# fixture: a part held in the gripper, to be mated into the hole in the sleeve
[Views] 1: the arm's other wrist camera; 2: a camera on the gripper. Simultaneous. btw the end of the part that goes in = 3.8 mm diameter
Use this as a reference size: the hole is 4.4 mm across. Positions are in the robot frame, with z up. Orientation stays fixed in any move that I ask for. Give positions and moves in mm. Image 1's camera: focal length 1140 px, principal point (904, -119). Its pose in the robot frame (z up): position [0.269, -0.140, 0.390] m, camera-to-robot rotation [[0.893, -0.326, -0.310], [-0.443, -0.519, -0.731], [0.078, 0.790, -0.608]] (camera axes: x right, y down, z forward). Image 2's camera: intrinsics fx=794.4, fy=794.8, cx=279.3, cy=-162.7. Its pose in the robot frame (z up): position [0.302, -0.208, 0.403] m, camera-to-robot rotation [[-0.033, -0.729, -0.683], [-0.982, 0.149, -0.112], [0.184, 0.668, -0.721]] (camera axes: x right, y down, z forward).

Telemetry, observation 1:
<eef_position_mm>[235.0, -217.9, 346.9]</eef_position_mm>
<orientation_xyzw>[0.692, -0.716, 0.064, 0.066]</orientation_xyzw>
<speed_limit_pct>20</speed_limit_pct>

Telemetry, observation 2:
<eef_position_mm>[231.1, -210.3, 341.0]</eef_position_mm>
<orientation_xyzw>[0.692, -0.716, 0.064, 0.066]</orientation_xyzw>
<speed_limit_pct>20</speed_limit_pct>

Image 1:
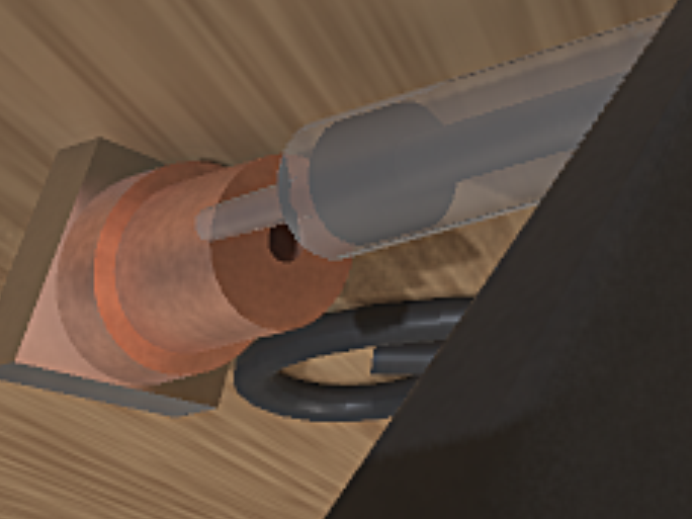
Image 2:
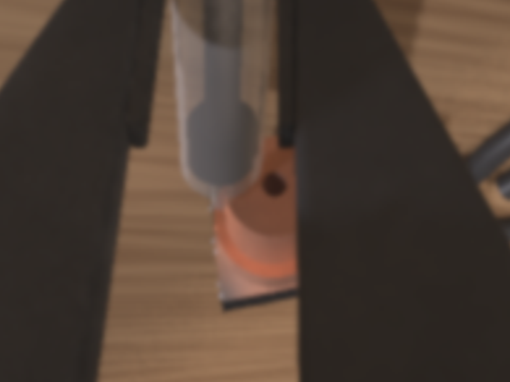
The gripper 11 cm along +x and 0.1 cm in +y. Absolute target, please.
[341.1, -209.3, 341.0]
